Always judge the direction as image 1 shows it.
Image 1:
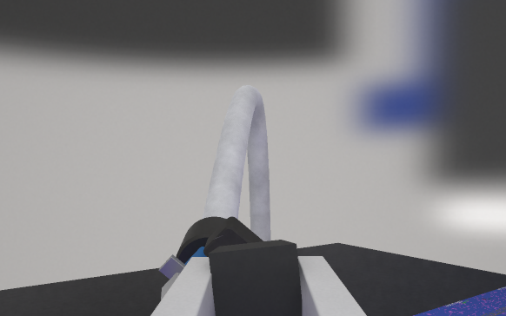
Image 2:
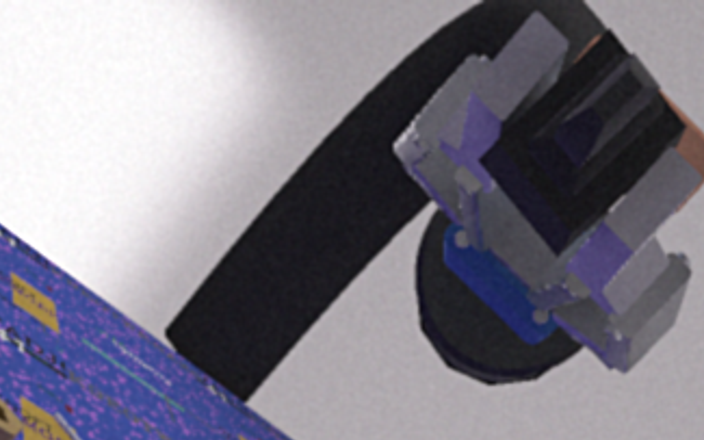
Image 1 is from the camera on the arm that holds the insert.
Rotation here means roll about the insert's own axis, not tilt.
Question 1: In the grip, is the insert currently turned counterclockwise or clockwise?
Counterclockwise
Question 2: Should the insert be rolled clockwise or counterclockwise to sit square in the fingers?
Clockwise
